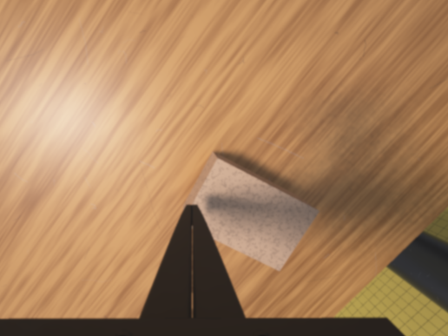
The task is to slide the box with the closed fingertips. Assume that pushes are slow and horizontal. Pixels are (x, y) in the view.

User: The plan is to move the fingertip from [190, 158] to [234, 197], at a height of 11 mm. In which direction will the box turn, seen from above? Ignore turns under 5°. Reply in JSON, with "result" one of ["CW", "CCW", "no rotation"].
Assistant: {"result": "no rotation"}
